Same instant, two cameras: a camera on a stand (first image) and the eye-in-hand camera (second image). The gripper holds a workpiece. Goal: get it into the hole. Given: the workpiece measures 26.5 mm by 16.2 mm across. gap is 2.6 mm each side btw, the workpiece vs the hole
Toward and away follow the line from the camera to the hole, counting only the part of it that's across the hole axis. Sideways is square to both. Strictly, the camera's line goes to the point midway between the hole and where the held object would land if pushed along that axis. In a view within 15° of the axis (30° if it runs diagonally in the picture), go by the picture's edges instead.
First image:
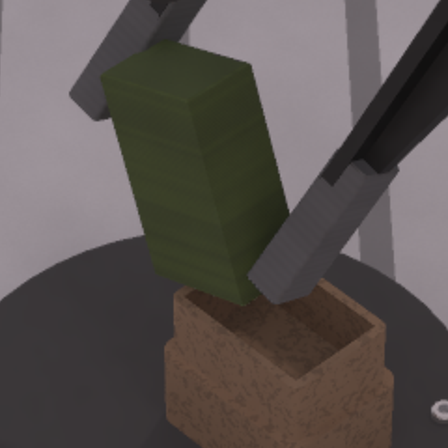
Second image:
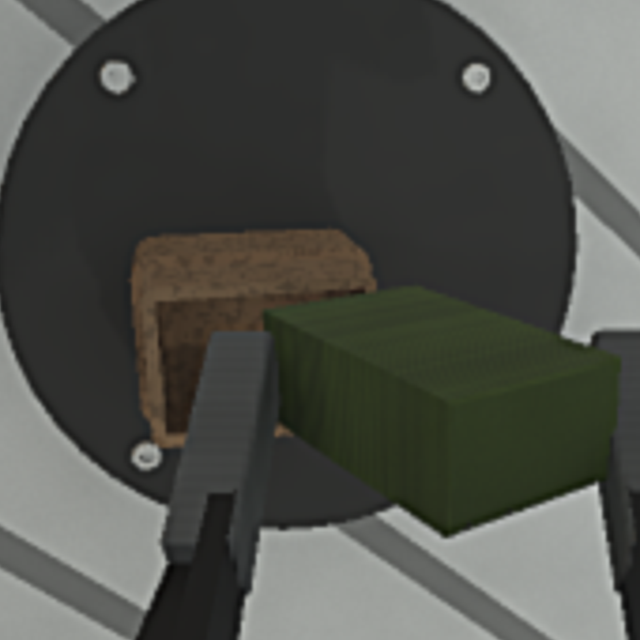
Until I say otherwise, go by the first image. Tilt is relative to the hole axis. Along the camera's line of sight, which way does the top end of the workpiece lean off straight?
Away from the camera

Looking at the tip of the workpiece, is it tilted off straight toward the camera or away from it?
Toward

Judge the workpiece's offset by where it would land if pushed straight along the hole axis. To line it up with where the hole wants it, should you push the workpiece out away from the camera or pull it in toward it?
Pull in

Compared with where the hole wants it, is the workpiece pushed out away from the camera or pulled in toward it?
Pushed out

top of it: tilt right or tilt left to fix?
right

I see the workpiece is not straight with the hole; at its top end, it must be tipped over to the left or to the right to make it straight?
It must be tipped to the right.

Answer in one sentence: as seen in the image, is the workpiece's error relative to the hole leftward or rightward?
Its error is leftward.

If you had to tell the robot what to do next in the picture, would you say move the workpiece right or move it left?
I'd say move it right.
